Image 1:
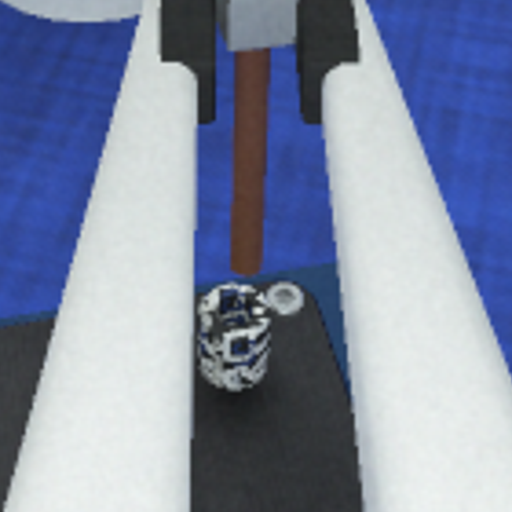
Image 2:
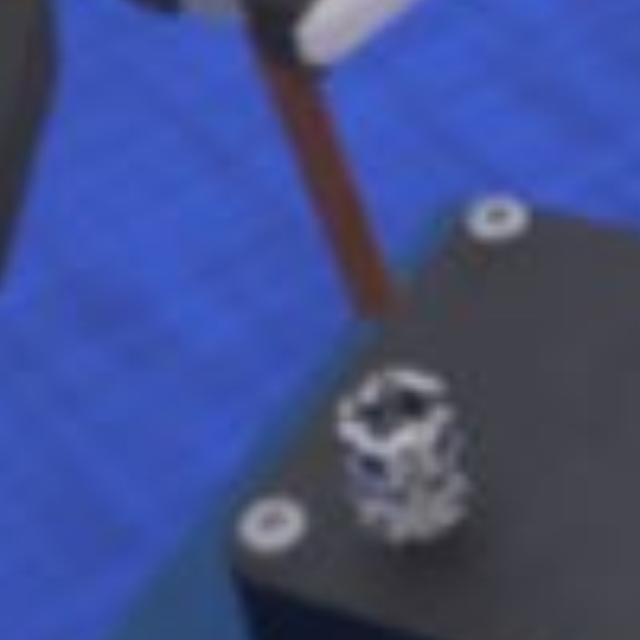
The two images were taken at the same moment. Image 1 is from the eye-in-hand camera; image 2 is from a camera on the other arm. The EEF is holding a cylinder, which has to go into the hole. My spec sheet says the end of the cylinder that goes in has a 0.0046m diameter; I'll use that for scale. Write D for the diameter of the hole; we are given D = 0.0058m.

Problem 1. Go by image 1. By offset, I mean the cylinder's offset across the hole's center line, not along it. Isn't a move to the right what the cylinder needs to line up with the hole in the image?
No
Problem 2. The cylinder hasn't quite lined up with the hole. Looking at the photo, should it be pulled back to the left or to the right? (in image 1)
It should be pulled back to the left.
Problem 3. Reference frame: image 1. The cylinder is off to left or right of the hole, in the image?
Right
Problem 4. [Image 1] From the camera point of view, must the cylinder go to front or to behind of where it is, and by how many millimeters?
To behind, 1.6 mm
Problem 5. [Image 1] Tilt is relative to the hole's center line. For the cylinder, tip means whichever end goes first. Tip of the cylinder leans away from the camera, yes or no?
No
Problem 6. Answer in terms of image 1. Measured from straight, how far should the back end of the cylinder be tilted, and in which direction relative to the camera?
8°, toward the camera
